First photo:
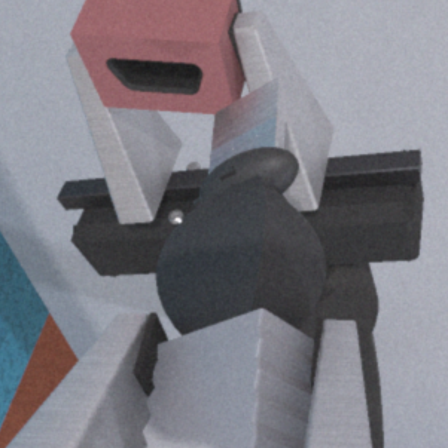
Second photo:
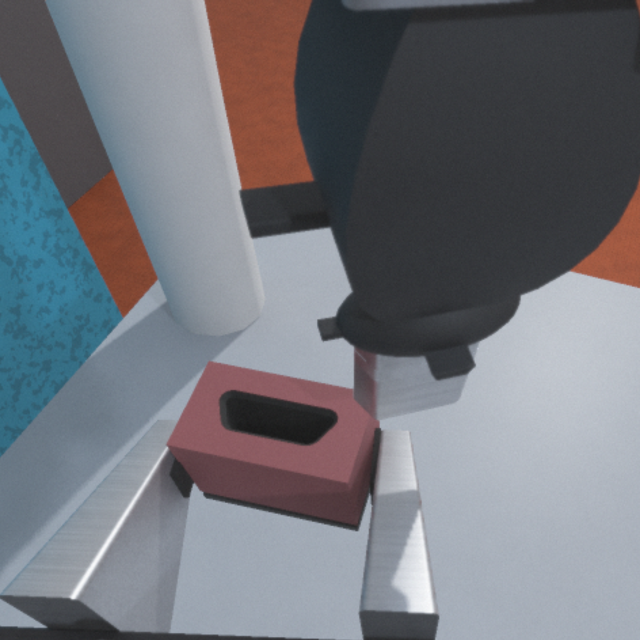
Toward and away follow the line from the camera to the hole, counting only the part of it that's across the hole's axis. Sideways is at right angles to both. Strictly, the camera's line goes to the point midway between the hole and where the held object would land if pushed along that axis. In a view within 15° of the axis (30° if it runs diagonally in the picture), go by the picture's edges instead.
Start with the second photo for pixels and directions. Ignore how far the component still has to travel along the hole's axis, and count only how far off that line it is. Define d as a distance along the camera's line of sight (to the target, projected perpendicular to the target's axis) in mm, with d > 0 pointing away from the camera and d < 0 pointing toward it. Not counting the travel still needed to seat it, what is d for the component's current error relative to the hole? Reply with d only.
-8.5

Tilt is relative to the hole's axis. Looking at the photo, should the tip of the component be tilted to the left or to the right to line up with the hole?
To the right.

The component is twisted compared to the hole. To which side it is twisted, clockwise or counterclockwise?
Counterclockwise

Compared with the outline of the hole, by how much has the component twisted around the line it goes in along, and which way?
Anticlockwise, 31°.

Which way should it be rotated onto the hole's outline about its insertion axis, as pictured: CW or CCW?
CW

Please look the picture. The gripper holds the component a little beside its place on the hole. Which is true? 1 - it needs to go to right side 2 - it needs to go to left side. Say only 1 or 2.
2

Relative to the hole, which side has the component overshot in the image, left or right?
Right

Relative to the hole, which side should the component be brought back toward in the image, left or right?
Left

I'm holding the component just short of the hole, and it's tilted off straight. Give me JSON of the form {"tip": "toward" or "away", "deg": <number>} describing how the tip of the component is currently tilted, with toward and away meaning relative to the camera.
{"tip": "away", "deg": 6}

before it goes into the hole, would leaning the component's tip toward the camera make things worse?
no

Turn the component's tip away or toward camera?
toward
